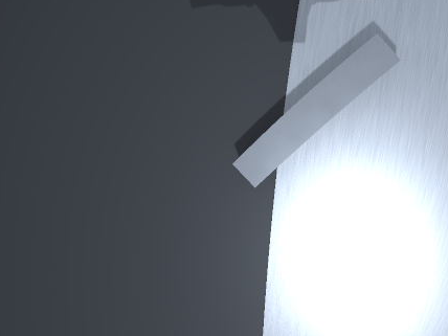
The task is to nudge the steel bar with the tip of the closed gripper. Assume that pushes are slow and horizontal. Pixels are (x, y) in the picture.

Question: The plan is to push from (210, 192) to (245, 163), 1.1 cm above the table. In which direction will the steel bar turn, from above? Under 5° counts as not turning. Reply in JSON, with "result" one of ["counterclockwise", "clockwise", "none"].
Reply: {"result": "none"}
